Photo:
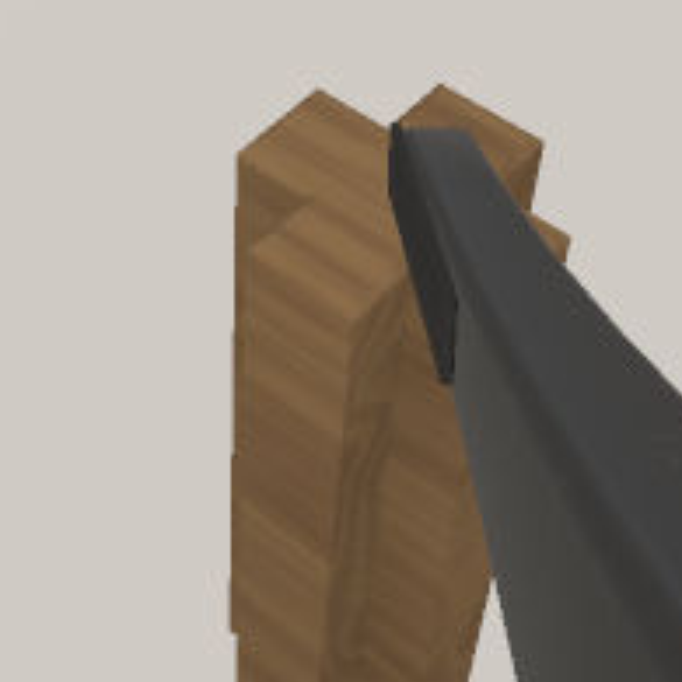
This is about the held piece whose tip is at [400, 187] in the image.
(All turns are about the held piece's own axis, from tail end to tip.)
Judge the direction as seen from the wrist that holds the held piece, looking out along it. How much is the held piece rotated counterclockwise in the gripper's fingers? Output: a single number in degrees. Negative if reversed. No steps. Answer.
16
